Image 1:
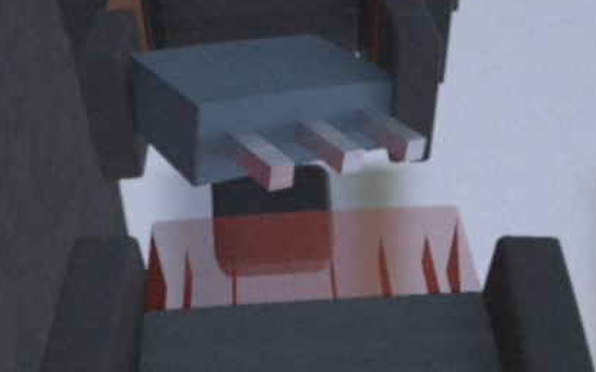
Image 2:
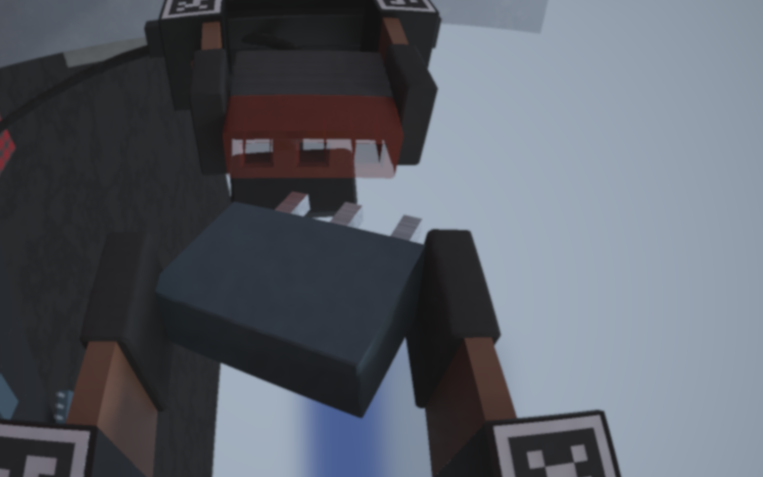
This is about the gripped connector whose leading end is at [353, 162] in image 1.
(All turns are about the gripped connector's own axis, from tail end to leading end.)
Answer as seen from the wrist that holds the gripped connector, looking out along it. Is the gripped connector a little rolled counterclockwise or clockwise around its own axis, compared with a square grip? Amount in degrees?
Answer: counterclockwise, 9 deg
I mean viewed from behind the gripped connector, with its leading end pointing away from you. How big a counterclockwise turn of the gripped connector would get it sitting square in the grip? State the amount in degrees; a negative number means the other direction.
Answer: -9
